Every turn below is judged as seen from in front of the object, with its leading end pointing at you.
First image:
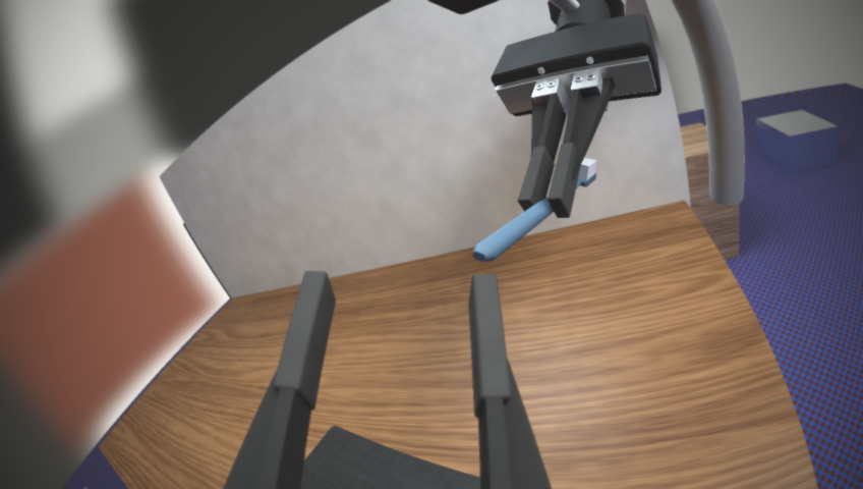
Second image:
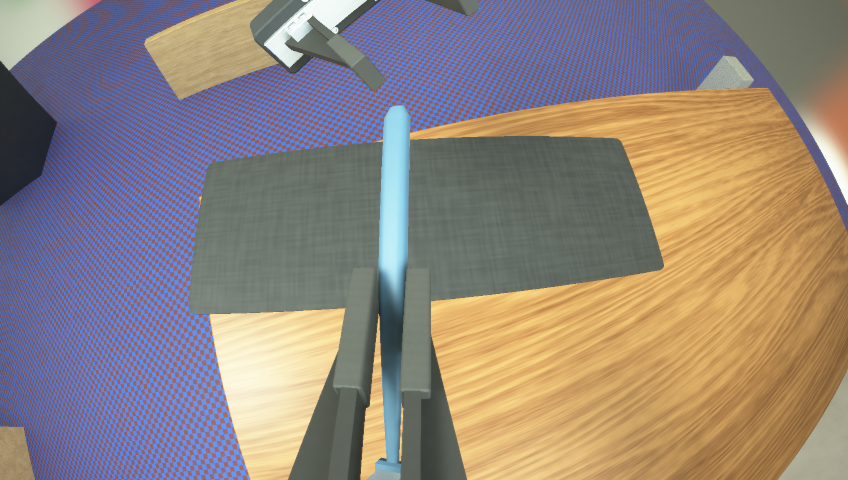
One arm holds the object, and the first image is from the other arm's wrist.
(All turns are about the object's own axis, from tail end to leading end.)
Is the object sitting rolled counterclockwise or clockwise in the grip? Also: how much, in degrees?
clockwise, 17 deg
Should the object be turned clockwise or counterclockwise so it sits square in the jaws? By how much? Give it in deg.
counterclockwise, 17 deg
